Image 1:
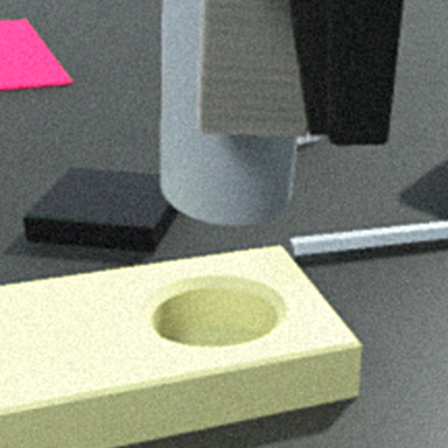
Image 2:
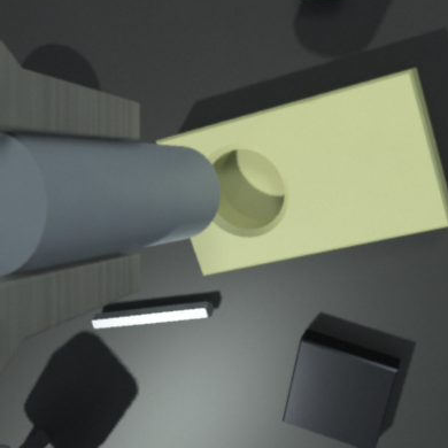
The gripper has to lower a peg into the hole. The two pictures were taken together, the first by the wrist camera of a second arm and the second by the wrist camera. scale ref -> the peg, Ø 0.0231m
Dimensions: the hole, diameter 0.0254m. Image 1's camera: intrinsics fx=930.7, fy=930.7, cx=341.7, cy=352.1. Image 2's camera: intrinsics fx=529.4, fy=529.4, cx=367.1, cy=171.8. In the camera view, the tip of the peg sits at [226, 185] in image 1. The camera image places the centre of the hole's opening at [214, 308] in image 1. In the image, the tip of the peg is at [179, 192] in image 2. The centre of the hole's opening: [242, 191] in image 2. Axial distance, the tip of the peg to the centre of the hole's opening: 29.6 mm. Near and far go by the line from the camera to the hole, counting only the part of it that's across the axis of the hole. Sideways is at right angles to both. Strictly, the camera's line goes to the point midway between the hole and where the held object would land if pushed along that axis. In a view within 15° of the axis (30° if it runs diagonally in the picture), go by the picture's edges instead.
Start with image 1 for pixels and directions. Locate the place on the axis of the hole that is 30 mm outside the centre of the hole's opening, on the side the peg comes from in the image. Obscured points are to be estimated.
[209, 167]

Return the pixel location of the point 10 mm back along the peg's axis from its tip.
[229, 136]

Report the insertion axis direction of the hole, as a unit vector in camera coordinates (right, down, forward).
[-0.04, 0.84, 0.53]

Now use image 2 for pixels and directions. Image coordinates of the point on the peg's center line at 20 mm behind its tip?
[121, 196]

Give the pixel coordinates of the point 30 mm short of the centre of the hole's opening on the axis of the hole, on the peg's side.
[192, 223]

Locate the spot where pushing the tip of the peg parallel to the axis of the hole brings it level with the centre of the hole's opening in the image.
[231, 166]

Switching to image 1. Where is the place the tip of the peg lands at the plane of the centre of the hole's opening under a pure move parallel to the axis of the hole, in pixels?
[230, 327]

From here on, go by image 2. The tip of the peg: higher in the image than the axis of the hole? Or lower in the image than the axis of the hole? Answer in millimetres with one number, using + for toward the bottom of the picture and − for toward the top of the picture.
-8.2

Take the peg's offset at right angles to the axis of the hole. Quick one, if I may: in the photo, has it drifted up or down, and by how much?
Up, 8.2 mm

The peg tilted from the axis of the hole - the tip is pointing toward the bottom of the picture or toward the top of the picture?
down

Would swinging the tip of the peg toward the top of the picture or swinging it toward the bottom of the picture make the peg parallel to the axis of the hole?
up
